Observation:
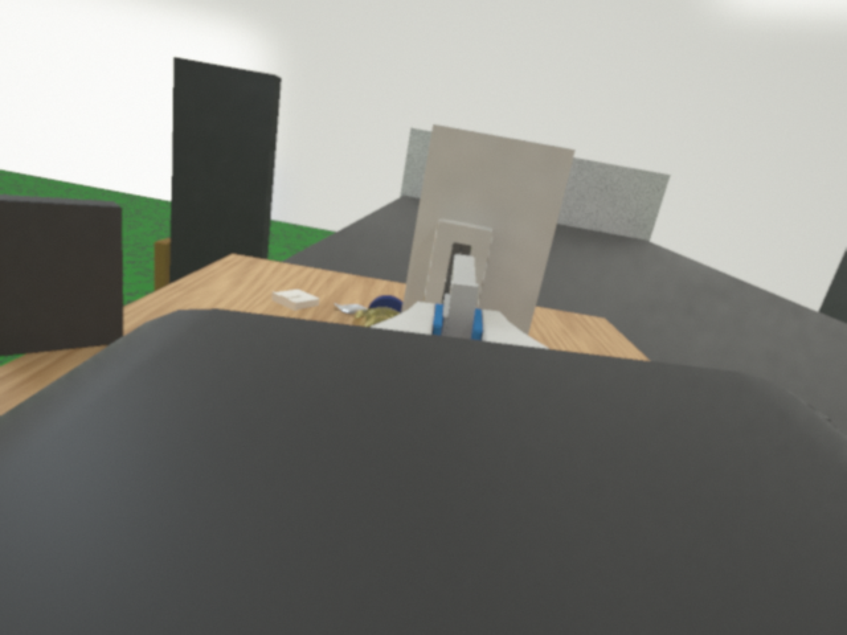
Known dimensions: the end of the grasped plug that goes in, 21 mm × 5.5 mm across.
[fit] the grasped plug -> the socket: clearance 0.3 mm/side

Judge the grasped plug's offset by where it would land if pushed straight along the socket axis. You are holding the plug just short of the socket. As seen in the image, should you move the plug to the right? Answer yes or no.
No
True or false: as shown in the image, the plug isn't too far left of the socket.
True
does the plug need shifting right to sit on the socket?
no
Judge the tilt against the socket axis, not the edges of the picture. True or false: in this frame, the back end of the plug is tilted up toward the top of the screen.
False
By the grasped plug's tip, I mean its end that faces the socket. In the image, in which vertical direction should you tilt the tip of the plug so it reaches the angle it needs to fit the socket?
Down
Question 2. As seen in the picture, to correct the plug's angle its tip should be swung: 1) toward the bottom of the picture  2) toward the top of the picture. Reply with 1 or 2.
1
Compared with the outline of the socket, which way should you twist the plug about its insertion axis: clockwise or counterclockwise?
Twist it clockwise.
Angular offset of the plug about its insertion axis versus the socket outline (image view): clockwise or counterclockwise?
counterclockwise
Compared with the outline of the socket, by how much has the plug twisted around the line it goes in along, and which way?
Anticlockwise, 4°.
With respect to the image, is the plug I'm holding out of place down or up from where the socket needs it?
down
